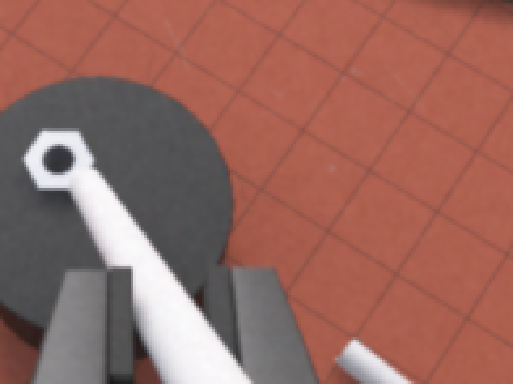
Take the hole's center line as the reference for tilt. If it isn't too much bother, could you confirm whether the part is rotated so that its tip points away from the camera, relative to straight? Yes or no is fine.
Yes
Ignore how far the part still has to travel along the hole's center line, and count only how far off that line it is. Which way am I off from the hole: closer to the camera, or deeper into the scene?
Closer to the camera.
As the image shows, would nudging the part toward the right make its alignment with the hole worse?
Yes
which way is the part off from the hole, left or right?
right
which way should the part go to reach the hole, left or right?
left
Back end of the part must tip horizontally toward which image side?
Left
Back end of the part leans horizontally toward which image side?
Right
